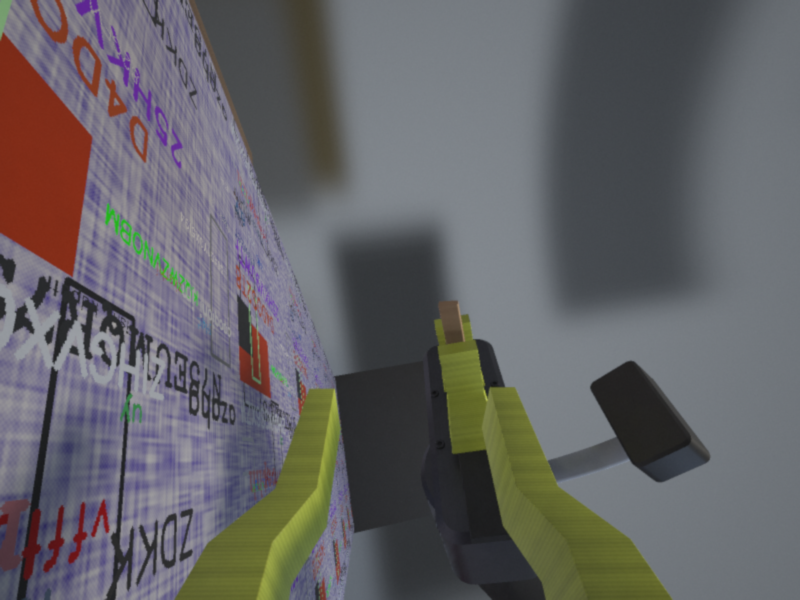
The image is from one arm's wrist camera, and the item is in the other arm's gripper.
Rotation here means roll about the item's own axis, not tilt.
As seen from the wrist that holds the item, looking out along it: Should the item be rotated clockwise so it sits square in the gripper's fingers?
Yes
